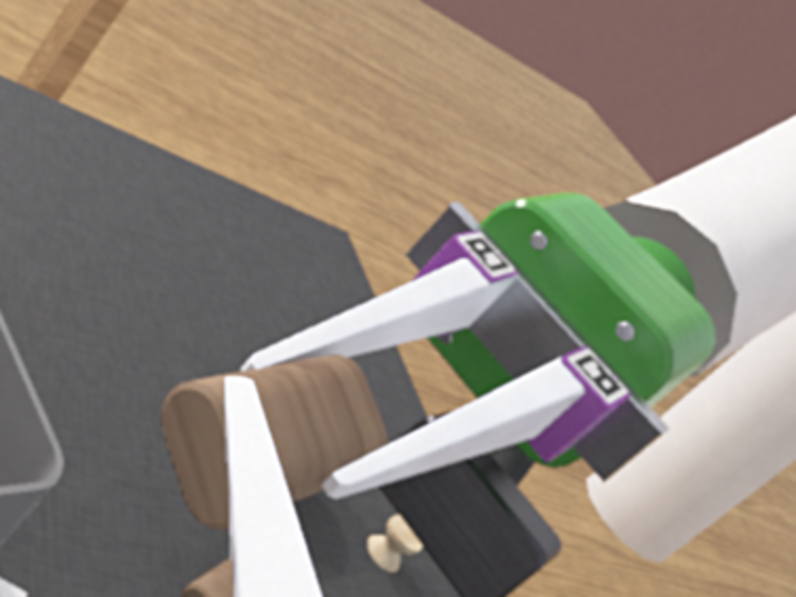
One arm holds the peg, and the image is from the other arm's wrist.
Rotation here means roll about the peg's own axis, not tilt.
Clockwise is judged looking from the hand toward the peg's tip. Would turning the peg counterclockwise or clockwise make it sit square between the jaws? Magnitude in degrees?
Clockwise, 19.5°
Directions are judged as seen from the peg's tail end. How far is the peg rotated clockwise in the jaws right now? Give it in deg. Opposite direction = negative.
-19.5
